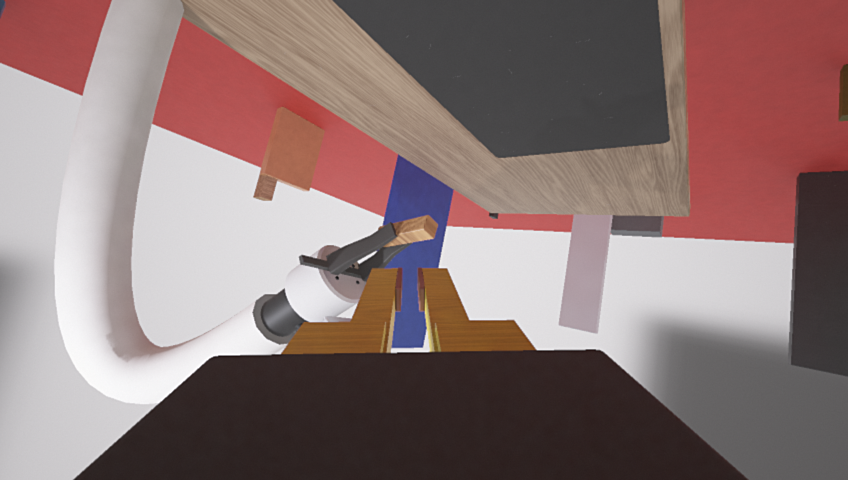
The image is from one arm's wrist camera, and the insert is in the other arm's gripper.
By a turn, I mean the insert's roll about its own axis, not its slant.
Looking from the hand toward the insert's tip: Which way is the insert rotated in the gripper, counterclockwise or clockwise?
Counterclockwise

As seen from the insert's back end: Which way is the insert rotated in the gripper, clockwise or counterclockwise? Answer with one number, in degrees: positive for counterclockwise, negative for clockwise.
19
